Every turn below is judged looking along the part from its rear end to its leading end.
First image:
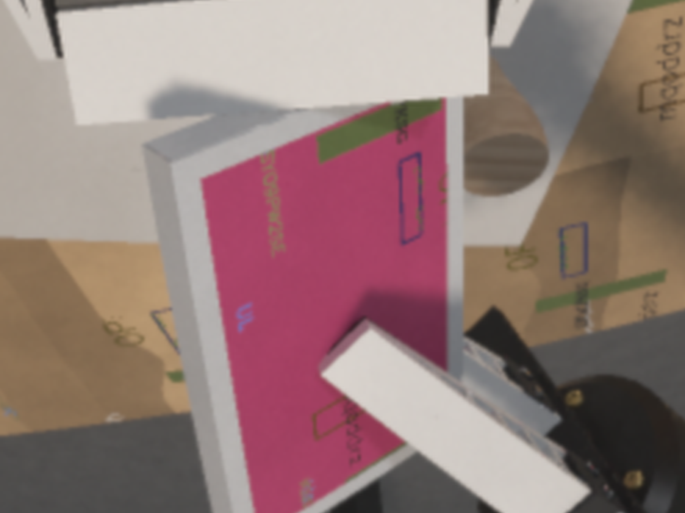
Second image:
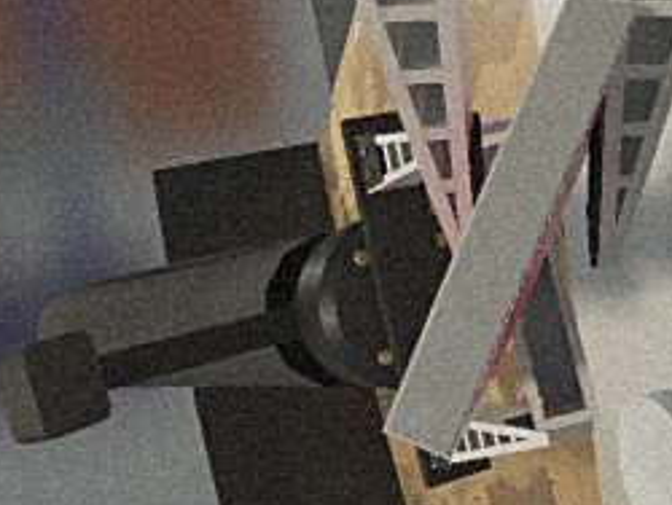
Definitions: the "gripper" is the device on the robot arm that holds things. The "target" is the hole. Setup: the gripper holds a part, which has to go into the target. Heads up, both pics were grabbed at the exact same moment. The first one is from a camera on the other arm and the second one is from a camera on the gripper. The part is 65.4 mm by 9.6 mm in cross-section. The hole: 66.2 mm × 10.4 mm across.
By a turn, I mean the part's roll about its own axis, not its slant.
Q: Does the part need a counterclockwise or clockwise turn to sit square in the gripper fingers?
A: counterclockwise
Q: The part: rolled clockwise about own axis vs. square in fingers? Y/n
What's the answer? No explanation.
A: yes
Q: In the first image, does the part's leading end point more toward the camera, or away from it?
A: toward
